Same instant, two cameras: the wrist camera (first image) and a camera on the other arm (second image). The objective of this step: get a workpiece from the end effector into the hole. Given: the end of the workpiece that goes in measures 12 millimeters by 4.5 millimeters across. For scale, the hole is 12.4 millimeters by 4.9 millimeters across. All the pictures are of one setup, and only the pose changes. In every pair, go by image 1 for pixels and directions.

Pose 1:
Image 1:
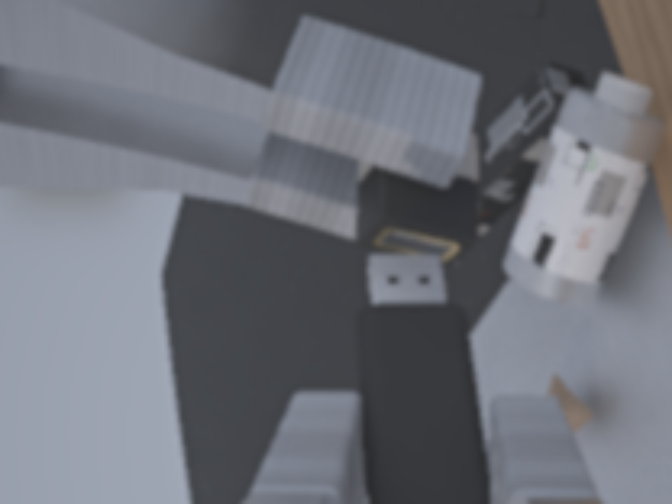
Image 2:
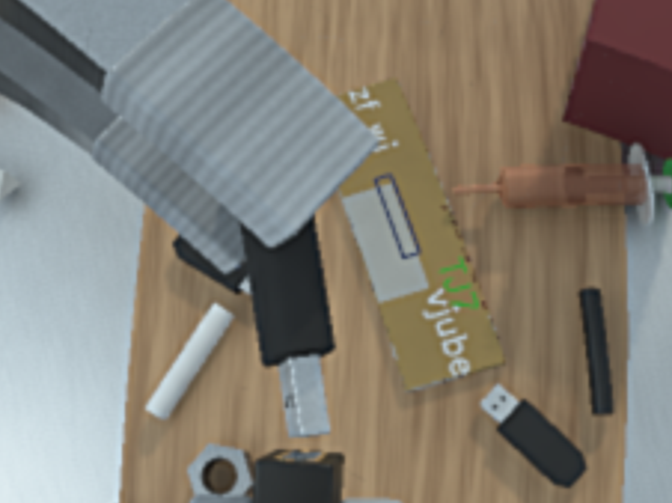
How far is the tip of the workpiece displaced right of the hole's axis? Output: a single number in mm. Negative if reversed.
-2.2

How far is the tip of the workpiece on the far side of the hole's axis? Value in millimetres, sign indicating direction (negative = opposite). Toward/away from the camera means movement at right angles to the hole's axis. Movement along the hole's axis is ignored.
0.1

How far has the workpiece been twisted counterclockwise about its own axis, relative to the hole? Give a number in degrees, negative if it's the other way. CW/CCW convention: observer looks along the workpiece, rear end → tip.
19

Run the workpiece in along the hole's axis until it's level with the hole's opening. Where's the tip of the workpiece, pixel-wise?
(404, 244)

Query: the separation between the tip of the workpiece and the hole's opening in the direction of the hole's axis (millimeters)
3.4 mm

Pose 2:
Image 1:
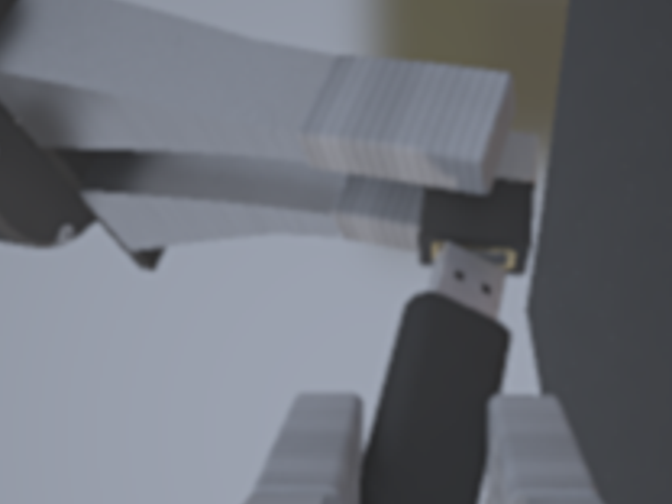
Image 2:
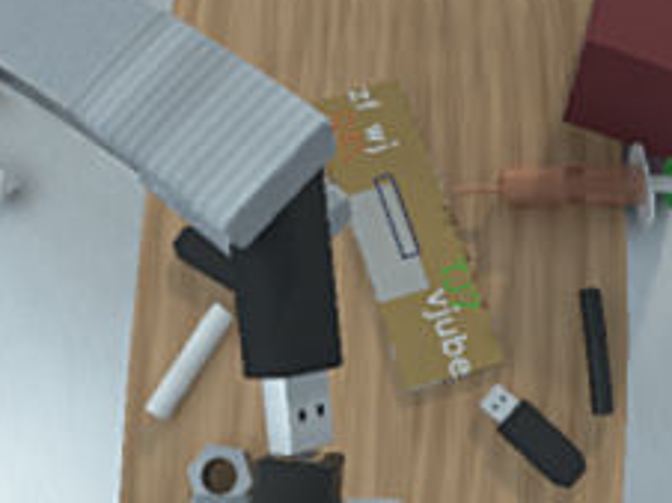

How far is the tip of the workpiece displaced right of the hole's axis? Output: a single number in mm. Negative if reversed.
0.0

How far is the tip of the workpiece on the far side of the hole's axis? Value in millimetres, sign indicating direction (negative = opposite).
0.0

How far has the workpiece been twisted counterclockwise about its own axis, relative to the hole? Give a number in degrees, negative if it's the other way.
-25

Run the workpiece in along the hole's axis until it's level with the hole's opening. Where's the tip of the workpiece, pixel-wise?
(472, 256)

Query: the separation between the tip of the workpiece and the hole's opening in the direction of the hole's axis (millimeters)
1.2 mm

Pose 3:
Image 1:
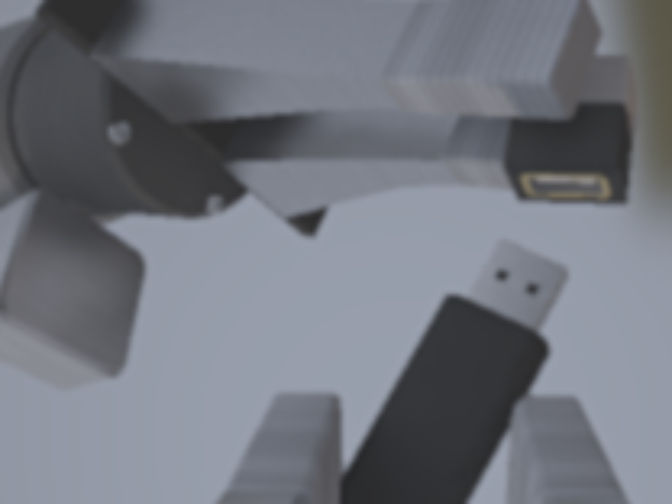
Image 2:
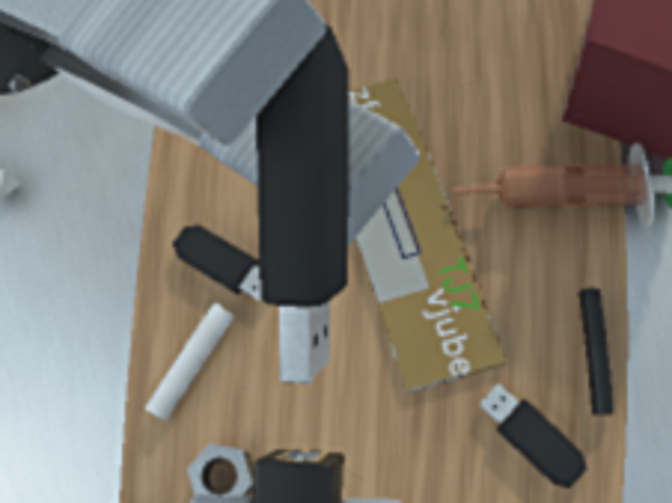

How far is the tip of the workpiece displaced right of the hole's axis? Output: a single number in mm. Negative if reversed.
-3.2

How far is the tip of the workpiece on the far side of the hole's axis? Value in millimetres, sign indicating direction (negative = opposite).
1.2

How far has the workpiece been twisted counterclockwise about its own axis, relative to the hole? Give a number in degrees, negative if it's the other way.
-8

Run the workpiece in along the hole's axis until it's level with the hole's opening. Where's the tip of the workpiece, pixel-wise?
(545, 186)

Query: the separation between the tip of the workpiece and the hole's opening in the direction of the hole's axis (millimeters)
13.4 mm

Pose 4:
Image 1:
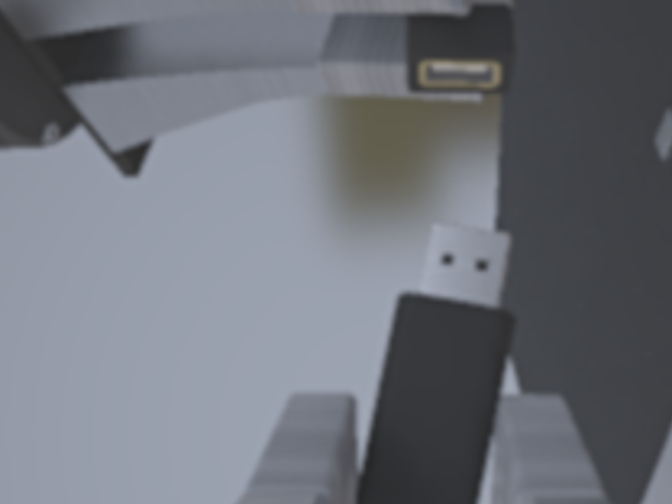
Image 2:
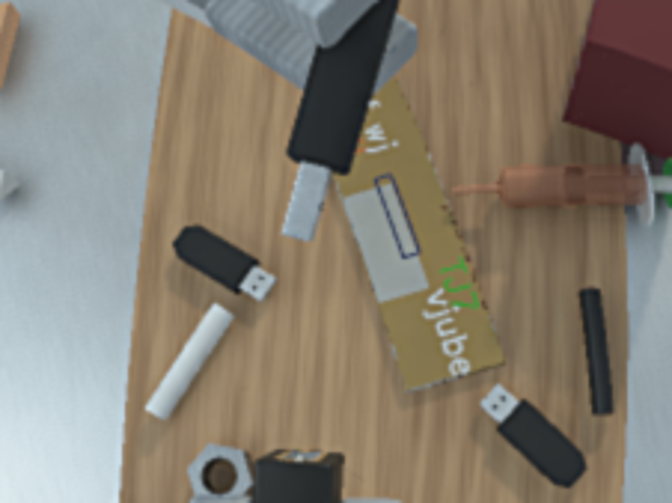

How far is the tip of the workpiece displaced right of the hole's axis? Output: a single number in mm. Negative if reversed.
1.5

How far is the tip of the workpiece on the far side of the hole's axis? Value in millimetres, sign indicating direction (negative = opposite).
-2.6

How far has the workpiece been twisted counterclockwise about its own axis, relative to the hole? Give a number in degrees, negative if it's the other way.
6

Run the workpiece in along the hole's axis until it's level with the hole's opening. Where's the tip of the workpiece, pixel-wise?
(467, 64)

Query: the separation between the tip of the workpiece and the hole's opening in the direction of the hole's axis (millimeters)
35.0 mm
